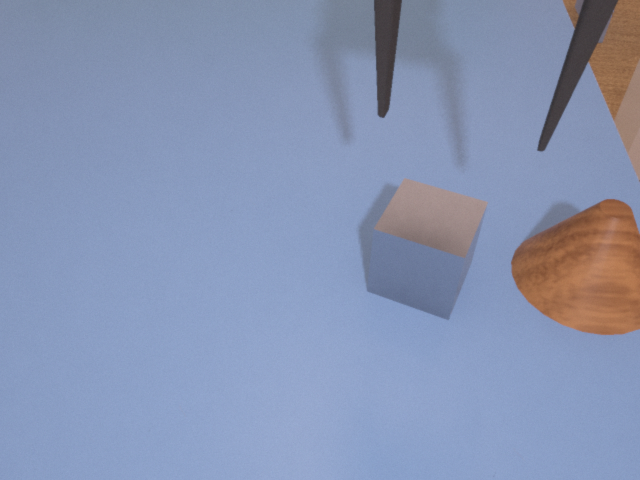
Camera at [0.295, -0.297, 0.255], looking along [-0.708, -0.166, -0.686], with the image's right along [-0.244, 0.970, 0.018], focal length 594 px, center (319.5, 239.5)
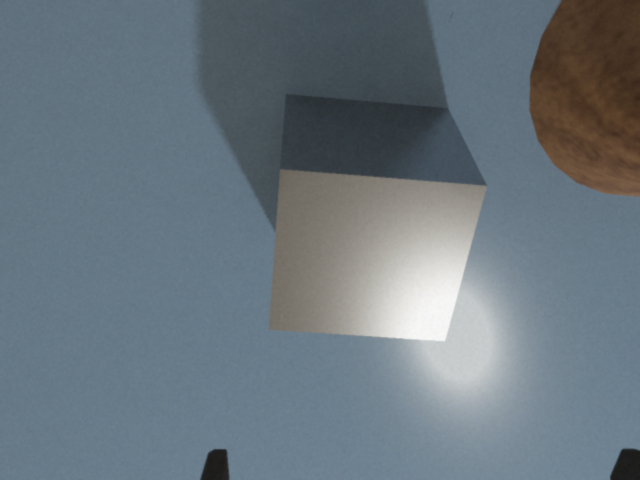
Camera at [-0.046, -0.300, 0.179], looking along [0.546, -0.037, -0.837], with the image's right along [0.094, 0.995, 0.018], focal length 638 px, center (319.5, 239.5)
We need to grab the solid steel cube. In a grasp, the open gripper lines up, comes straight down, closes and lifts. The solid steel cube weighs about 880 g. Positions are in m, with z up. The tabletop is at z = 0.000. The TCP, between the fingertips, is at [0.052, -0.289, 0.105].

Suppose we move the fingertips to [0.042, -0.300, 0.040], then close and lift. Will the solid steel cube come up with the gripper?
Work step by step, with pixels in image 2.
Open fingertips: [206, 226] and [477, 228]
Their height above the table: 0.040 m
Way in: clear.
The fingers overlap it by 0.009 m from their tips.
Width at the pads: 0.048 m
Once gripped, the pads press on it head-on.
Weight: about 880 g
Center of mass: [362, 213], 0.005 m horizontally from the middle of where it's gripped
The pads can hold that.
Answer: Yes.

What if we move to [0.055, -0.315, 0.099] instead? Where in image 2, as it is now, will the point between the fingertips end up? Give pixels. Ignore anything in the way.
[282, 457]

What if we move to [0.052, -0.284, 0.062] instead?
[417, 307]

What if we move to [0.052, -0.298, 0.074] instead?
[363, 349]

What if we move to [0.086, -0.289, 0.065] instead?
[400, 418]
